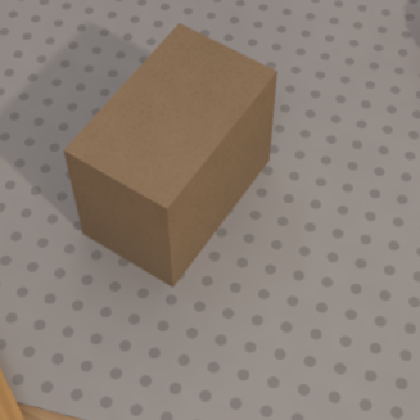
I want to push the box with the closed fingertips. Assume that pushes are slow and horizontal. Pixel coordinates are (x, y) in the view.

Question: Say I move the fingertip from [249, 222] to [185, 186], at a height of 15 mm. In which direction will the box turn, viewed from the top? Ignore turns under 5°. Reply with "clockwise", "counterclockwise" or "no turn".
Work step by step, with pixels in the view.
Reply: In the view, it goes mostly left.
The center of mass is at [176, 155]. Projected to the push's height, it's at [177, 182].
The push's line passes through the center of mass.
Pushing left, through the center of mass, slides it with almost no turn.
Answer: no turn
